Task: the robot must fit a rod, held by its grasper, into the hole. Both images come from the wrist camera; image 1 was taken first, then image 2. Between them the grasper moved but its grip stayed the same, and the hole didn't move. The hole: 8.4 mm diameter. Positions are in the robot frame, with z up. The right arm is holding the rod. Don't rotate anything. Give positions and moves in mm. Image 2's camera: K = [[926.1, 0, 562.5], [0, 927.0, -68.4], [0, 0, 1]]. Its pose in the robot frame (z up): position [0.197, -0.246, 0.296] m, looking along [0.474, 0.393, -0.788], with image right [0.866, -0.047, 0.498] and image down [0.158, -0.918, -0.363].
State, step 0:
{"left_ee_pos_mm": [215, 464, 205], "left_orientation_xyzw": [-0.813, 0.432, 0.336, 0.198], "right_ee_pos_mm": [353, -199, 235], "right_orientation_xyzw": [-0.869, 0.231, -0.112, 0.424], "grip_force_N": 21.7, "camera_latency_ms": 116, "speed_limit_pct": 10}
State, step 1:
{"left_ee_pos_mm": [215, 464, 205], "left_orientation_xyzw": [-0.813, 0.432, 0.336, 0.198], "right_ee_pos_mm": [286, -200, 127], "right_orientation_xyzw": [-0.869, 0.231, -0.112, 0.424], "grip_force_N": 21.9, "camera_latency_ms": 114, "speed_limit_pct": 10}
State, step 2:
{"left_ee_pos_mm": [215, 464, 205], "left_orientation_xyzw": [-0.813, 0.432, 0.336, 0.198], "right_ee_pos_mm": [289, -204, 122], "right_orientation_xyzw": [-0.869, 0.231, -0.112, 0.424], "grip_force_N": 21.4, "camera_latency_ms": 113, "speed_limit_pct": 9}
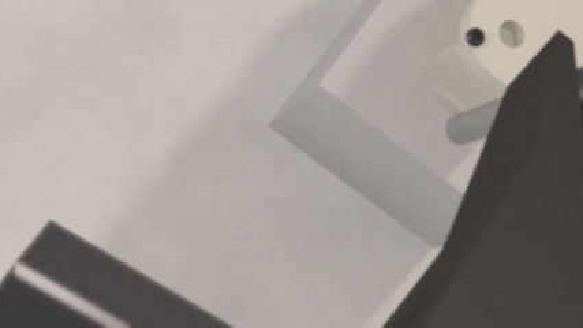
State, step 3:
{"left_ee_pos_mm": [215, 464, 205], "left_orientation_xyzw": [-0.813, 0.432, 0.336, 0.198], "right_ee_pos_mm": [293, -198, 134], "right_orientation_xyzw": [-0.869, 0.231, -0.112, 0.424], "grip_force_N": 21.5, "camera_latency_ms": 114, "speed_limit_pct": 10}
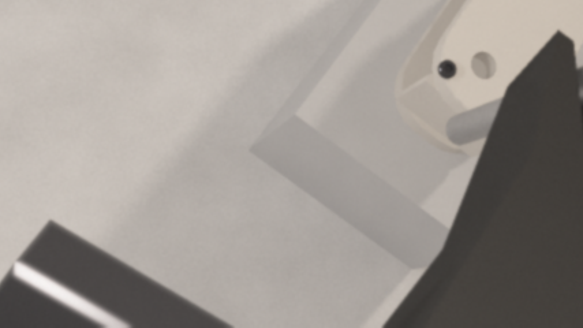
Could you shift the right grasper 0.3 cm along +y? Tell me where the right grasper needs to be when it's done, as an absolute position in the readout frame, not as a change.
[293, -195, 134]

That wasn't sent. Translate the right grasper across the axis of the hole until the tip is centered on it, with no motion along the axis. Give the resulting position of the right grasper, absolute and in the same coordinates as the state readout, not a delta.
[319, -170, 134]

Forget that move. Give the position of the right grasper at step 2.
[289, -204, 122]
